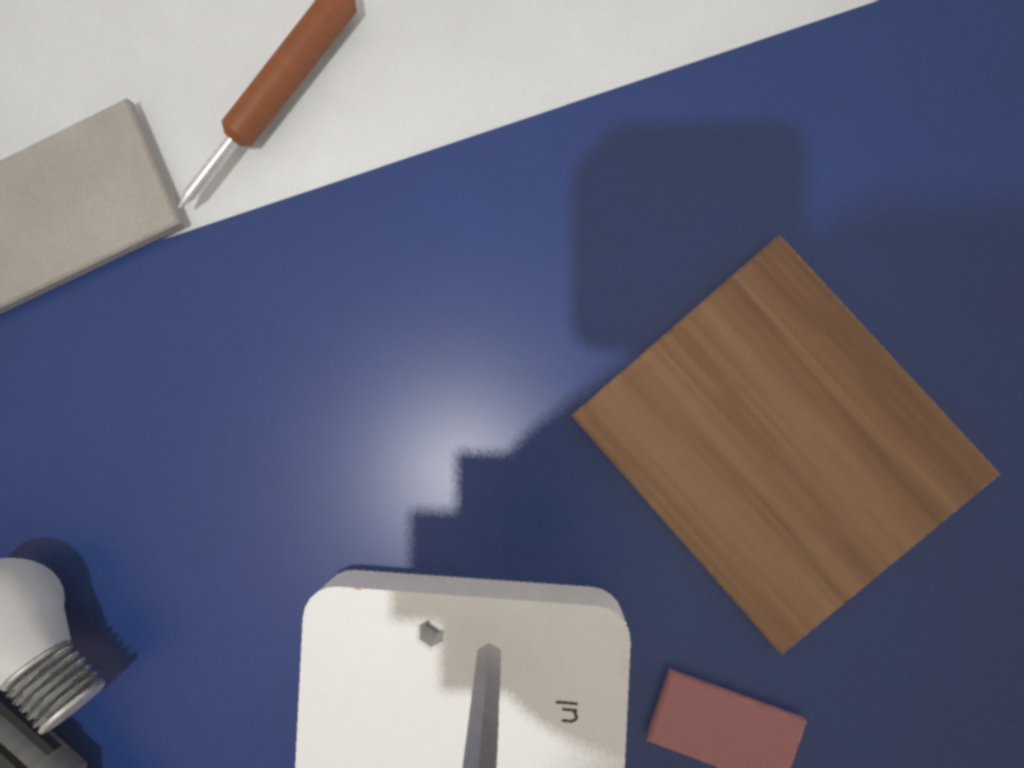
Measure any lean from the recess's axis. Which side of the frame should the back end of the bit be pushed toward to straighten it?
Left

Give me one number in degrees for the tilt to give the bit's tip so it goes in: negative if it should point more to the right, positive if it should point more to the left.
-3°

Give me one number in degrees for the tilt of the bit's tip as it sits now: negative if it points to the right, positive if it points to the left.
+3°

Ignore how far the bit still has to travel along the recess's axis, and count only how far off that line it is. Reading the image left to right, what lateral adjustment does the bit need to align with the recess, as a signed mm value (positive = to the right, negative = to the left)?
-13.8 mm

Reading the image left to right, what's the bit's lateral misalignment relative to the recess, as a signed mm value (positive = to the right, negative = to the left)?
+13.8 mm

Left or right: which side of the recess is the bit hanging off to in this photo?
right
